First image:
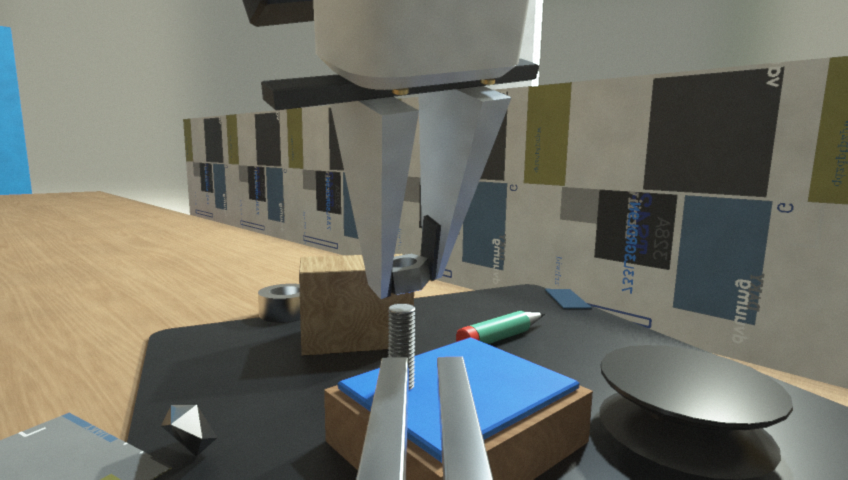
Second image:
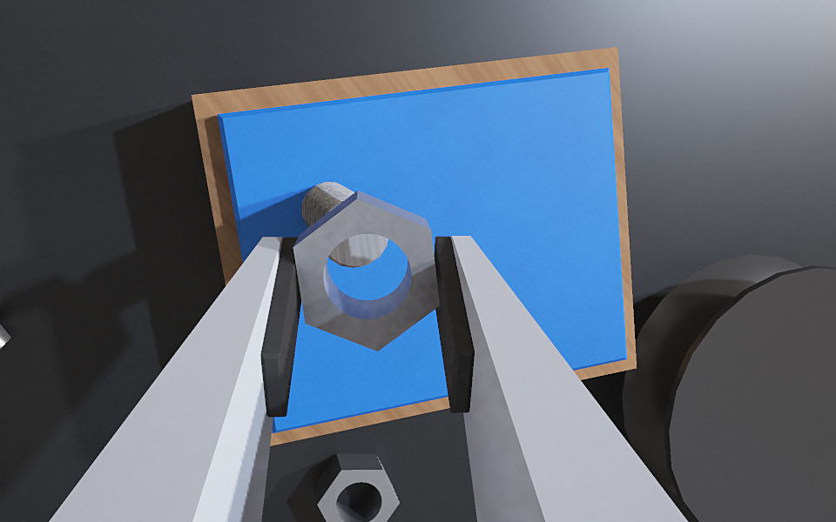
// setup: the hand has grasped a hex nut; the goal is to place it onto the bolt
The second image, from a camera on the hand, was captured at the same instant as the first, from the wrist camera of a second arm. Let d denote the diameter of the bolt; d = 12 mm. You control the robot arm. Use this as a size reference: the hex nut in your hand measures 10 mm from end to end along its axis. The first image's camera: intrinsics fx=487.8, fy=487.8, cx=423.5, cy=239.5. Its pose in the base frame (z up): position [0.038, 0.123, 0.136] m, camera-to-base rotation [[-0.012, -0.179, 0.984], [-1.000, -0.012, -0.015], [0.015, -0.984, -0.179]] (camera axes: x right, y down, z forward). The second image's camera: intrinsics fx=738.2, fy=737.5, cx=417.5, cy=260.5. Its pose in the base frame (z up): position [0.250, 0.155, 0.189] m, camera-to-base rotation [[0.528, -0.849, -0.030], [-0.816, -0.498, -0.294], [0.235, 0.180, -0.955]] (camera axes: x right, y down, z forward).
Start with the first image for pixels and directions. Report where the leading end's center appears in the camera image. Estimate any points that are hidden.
[405, 284]
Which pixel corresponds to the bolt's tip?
[401, 307]
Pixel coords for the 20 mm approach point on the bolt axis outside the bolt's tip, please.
[402, 263]
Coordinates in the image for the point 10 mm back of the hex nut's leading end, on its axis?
[402, 262]
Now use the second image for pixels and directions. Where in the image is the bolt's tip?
[355, 234]
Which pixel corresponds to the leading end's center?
[367, 261]
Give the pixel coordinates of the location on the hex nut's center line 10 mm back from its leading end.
[367, 276]
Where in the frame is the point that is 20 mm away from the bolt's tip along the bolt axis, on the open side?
[376, 254]
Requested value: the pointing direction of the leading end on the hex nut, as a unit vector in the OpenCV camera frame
[-0.07, -0.21, 0.97]
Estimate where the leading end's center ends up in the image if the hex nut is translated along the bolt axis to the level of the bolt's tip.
[356, 249]
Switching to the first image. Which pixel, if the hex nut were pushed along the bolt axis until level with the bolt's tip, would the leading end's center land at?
[405, 309]
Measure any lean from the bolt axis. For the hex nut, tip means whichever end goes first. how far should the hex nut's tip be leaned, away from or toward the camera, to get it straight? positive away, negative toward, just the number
-7°
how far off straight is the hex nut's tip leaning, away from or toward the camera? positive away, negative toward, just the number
+7°
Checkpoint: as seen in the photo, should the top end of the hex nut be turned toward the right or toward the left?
right
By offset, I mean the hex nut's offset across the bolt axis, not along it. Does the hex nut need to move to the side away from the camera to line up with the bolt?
Yes
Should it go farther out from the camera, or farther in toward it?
Farther out from the camera, 2.2 mm.
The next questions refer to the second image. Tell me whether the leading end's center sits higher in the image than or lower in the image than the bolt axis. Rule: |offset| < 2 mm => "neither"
Lower
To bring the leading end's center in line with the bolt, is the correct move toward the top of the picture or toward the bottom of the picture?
Up
